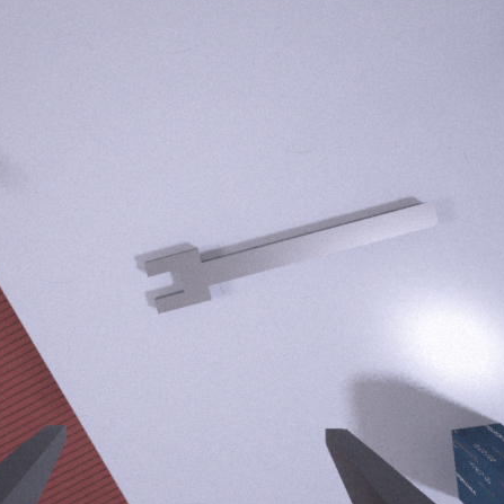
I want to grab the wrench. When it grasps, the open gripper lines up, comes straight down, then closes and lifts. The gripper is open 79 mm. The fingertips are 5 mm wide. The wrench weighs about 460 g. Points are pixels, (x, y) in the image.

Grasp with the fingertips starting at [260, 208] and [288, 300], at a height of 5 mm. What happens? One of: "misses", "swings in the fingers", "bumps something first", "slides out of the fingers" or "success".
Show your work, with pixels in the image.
Way in: clear.
The fingers overlap it by 6 mm from their tips.
Width at the pads: 19 mm
Once gripped, the pads press on it head-on.
Weight: about 460 g
Center of mass: [277, 254], 3 mm horizontally from the middle of where it's gripped
The pads can hold that.
Answer: success
